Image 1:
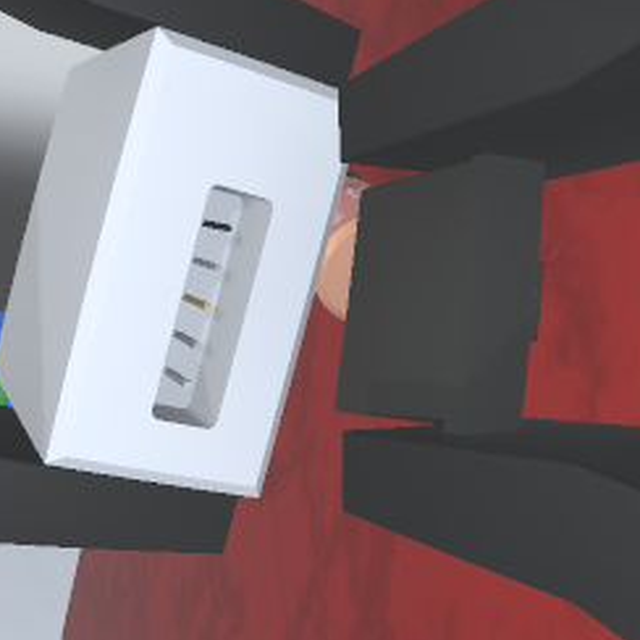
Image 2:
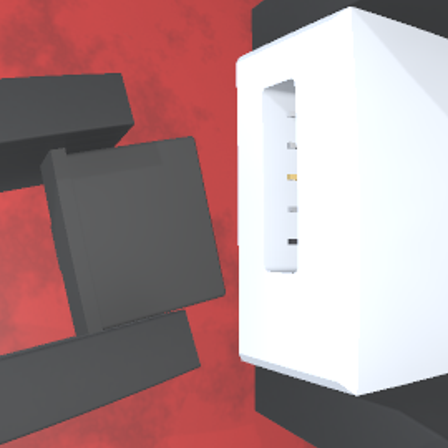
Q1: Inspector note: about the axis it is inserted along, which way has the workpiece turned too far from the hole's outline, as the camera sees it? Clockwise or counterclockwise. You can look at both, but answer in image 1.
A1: counterclockwise
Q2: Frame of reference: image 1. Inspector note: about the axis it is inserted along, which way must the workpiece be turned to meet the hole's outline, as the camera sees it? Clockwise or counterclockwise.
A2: clockwise
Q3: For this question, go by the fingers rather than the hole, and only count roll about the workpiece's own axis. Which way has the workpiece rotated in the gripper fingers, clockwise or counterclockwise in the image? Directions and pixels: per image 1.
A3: Clockwise
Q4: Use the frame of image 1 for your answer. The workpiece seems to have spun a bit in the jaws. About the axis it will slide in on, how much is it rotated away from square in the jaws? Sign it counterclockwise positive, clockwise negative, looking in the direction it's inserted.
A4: -9°
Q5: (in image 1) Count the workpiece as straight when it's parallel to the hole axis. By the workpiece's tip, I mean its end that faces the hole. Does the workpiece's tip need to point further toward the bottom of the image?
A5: No
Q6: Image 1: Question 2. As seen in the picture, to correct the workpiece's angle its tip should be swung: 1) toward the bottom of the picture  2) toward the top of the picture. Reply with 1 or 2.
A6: 2
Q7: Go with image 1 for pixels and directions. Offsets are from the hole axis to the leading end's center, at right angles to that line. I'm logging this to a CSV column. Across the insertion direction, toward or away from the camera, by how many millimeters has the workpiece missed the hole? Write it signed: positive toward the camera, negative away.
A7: -16.2
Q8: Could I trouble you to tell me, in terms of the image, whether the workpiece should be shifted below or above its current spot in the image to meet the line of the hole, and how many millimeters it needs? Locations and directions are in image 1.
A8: Below, 6.2 mm
